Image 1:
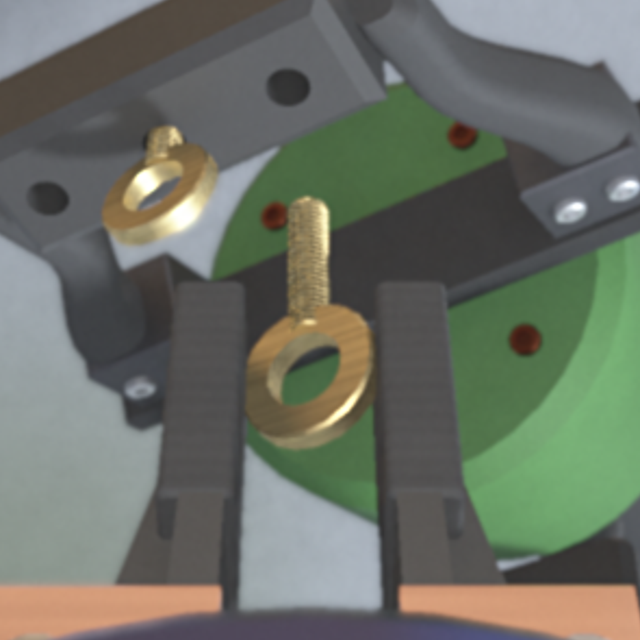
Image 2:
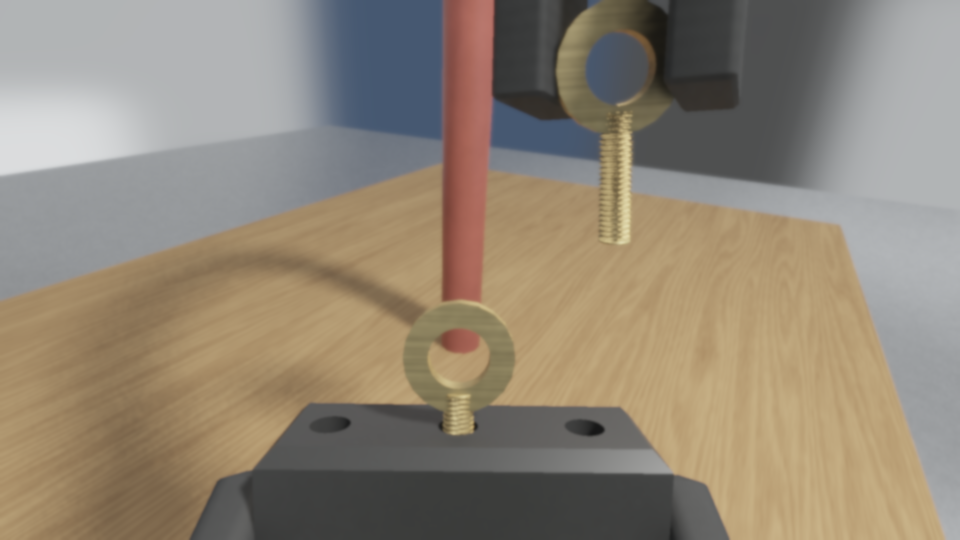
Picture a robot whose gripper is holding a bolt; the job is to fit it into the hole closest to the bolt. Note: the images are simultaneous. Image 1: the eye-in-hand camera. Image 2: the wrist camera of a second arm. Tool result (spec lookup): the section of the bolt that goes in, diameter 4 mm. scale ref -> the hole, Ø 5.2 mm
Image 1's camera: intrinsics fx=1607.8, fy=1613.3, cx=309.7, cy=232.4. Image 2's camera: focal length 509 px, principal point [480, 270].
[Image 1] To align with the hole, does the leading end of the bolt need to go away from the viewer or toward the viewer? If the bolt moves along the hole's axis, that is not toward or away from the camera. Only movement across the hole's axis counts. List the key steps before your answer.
Image 1: tip at [307, 210], hole at [288, 87]
Image 2: tip at [613, 241], hole at [584, 427]
Let g be the gap along the axis, d the offset away from image 1's camera, and s the offset to the right in image 1
s ≈ 2.2 mm
In image 1 it looks 12.2 mm out along the axis: 0.55 g + 0.84 d - 0.01 s = 12.2
In image 2 it looks 22.5 mm out along the axis: 0.92 g - 0.38 d - 0.11 s = 22.5
Solving: g = 24.2 mm, d = -1.3 mm
Final answer: Away
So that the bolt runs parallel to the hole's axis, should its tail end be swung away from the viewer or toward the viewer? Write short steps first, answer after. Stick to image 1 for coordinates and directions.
Tip at [307, 210]
20 mm back along its center line: [310, 375]
If it were straight, that would be at [306, 344]
The difference has a component of 33.9 px away from the viewer
At about 8.0 px/mm, that's 33.9 / 8.0 = 4.2 mm
Its tail end leans asin(4.2 / 20) = 12° that way, so its tip points toward the viewer
Final answer: Toward
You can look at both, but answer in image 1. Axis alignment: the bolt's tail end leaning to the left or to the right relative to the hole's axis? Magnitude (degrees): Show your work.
Tip at [307, 210]
20 mm back along its center line: [310, 375]
If it were straight, that would be at [306, 344]
The difference has a component of 4.1 px to the right
At about 10.86 px/mm, that's 4.1 / 10.86 = 0.4 mm
Its tail end leans asin(0.4 / 20) = 1° that way, so its tip points to the left
Final answer: Right, 1°
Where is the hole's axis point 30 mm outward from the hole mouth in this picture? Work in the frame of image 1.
[284, 256]
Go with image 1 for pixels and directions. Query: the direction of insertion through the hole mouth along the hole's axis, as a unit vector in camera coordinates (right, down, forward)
[0.00, -0.62, 0.78]
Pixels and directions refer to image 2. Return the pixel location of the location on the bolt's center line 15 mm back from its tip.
[616, 114]
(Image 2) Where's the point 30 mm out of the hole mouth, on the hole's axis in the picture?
[596, 193]
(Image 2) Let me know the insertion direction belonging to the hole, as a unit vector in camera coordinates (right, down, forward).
[-0.02, 0.99, 0.12]
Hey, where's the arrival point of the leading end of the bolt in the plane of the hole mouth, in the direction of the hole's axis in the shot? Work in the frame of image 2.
[603, 427]
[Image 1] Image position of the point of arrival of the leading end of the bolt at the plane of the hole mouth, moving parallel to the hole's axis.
[307, 78]
